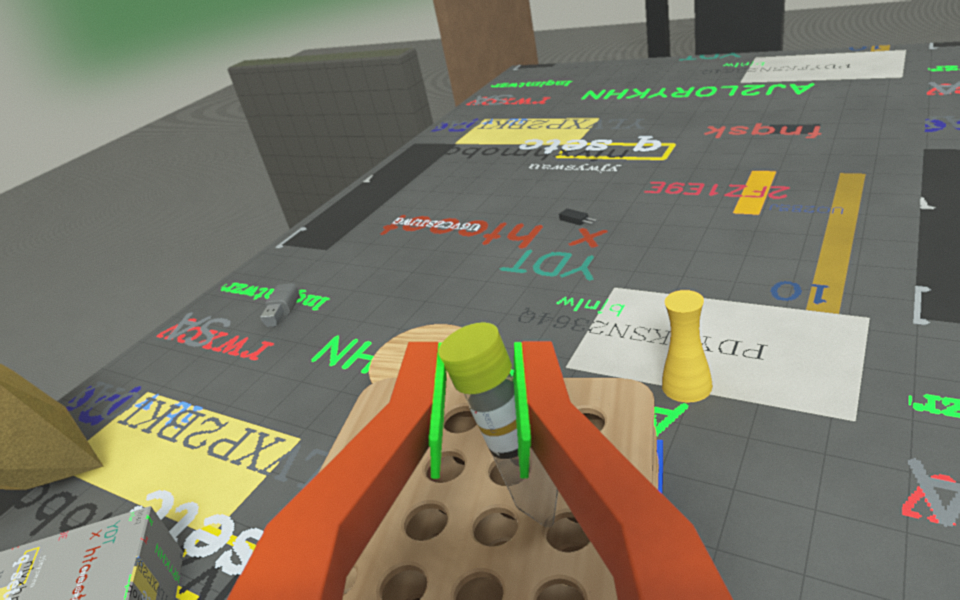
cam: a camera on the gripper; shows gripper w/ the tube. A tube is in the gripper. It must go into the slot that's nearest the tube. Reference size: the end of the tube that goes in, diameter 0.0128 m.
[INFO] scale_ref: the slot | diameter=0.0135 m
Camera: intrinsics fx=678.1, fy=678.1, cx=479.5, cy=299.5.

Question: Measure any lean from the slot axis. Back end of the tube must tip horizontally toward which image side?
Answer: Right
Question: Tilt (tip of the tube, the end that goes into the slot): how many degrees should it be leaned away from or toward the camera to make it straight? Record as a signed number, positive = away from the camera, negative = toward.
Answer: 5°
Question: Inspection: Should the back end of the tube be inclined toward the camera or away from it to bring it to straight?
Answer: The back end should be inclined 5° toward the camera.
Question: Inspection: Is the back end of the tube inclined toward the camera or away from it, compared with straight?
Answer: The back end is inclined 5° away from the camera.
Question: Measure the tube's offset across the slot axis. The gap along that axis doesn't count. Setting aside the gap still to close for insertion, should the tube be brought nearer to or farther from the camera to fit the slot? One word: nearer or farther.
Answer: nearer
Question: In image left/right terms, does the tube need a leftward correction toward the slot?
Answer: No
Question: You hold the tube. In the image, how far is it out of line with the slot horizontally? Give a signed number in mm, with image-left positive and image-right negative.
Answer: +5.1 mm
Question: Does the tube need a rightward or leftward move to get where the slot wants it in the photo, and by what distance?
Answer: Rightward, 5.1 mm
